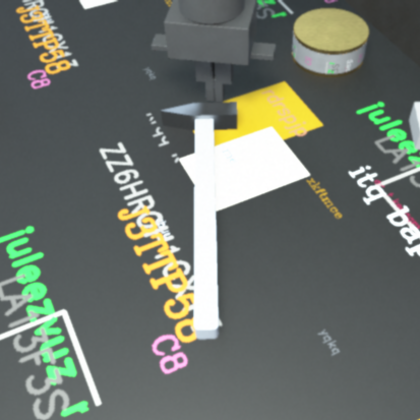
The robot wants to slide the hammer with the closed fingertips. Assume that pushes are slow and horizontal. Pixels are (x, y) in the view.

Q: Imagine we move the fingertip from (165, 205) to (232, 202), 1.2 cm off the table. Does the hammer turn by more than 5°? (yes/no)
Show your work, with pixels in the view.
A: In the view, it goes mostly right.
The center of mass is at (206, 131).
The push's line passes below the center of mass.
Pushing right, below the center of mass, turns it counterclockwise.
Answer: yes
